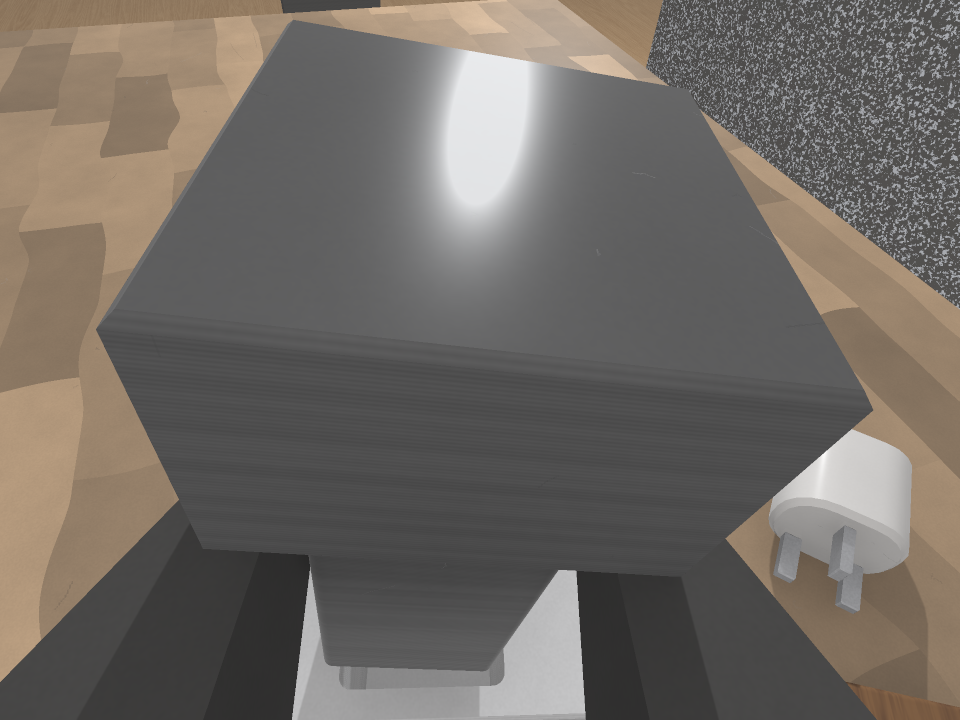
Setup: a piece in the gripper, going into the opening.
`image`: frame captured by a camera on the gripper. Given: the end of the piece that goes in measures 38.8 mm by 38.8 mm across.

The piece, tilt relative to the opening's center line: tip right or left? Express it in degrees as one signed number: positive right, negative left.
-7
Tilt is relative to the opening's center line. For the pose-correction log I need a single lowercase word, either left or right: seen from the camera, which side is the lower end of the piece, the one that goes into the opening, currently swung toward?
left
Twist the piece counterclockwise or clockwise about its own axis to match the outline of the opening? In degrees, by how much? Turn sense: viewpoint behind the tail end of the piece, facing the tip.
counterclockwise, 2°
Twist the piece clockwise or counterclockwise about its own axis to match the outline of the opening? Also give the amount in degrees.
counterclockwise, 2°
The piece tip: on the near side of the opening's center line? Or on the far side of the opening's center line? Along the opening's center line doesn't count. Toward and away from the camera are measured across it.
far side
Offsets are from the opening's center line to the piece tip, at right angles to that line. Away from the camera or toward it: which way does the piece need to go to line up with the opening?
toward
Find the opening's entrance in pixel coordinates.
(424, 601)
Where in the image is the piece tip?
(414, 583)
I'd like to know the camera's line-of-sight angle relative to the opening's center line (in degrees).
18°
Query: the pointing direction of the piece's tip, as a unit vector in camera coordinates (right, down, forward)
[-0.16, 0.66, 0.74]
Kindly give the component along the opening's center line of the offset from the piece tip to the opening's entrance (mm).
11.4 mm
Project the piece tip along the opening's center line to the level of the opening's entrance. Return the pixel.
(416, 598)
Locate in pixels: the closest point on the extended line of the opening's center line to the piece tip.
(423, 585)
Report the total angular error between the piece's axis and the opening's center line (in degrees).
7°
